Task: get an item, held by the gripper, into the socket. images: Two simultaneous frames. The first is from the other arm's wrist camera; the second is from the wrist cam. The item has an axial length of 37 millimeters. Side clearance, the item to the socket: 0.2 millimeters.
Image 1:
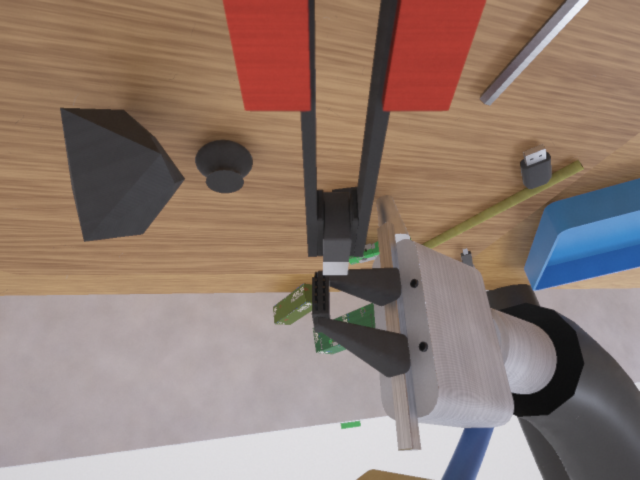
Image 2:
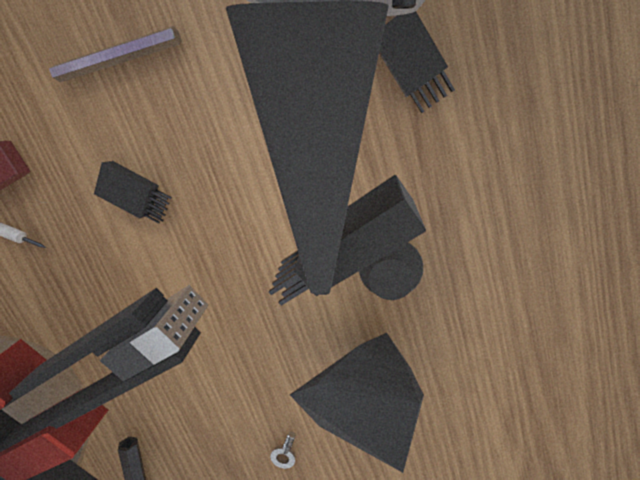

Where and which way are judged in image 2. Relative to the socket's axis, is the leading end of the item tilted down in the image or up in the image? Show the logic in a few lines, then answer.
Leading end at [281, 281]
30 mm back along its center line: [382, 216]
If it were straight, that would be at [385, 222]
The difference has a component of 6.5 px up in the image
At about 4.54 px/mm, that's 6.5 / 4.54 = 1.4 mm
Its tail end leans asin(1.4 / 30) = 3° that way, so its leading end points down in the image
Answer: Down
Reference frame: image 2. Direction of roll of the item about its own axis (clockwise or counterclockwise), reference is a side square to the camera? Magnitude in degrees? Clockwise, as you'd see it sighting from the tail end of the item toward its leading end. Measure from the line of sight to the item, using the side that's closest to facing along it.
20 deg counterclockwise
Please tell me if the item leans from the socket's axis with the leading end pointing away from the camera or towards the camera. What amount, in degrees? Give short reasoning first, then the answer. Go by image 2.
If it were straight, the item would be seen about 60° from end-on
It's seen about 62° from end-on
Its tail end leans 62 - 60 = 2° away from the camera, so its leading end points towards the camera
Answer: 2 deg towards
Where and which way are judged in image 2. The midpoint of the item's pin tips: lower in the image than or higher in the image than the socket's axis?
Lower
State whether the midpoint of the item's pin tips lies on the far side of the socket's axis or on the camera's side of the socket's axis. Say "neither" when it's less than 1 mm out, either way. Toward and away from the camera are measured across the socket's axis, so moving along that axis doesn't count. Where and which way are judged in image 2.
Far side
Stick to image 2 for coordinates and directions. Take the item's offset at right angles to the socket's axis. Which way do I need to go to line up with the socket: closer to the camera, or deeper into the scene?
Closer to the camera.
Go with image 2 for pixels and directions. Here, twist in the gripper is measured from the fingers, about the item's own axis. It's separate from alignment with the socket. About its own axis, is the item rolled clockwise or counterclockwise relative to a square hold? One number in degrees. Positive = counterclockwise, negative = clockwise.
0
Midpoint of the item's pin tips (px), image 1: [319, 287]
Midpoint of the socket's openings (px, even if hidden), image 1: [334, 252]
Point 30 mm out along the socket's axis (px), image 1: [332, 287]
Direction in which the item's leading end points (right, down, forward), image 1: [-0.04, -0.50, -0.86]
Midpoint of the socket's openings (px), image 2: [185, 314]
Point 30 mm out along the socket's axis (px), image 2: [267, 265]
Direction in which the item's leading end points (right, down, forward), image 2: [-0.79, 0.52, 0.33]
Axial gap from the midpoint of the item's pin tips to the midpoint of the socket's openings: 30.1 mm
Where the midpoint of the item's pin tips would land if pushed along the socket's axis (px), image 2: [198, 328]
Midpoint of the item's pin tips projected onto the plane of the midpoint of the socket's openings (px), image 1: [319, 252]
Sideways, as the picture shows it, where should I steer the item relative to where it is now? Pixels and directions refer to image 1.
Further right
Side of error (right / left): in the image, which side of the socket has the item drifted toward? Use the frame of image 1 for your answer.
Left
